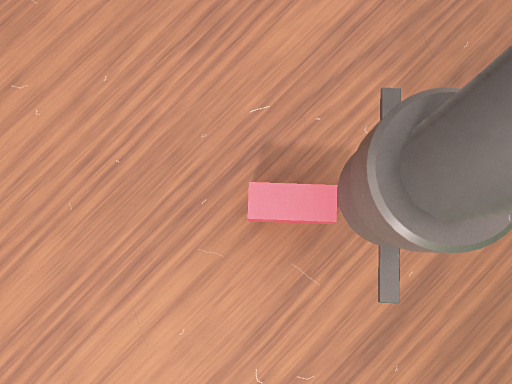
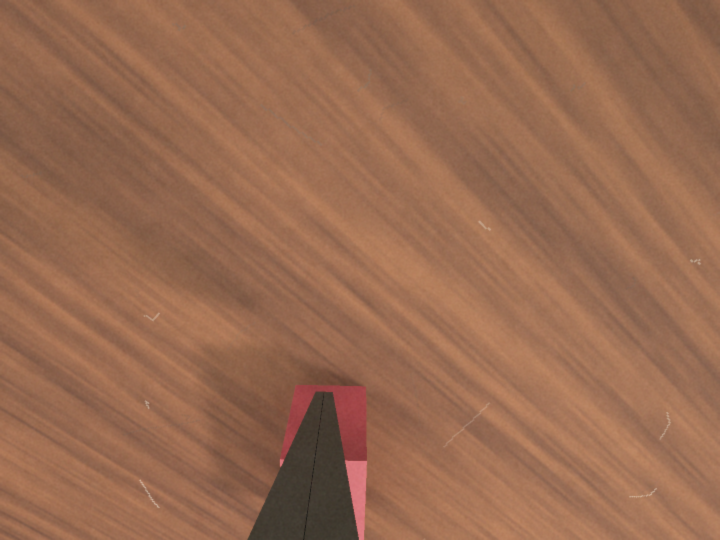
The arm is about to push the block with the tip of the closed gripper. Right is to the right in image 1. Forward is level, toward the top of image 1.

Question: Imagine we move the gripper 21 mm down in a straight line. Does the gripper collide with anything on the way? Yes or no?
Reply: No
